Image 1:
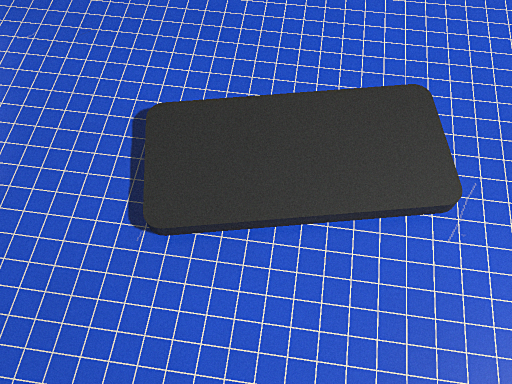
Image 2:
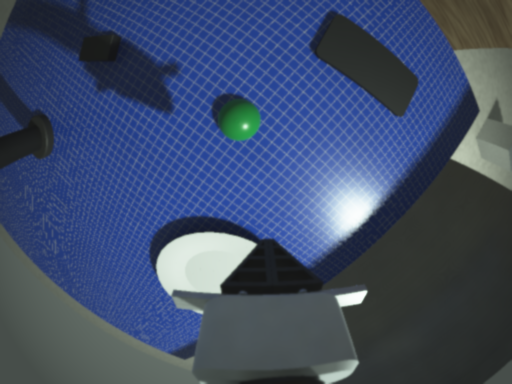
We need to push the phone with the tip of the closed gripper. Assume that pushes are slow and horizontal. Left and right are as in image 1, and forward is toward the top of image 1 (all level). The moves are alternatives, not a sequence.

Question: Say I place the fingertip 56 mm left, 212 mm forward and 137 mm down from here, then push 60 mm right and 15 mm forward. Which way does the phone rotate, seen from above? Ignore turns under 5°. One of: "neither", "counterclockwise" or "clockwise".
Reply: neither

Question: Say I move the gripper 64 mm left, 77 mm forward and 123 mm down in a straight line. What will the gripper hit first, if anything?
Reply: The dome

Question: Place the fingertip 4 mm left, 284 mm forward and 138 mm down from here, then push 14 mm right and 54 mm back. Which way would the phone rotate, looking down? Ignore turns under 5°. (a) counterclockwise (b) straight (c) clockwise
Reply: a
